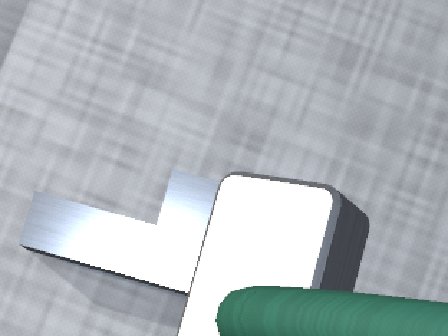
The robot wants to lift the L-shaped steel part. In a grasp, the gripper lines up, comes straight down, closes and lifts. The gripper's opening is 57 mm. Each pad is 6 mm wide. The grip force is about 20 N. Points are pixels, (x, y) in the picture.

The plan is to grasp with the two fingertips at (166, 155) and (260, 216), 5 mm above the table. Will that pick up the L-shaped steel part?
No.
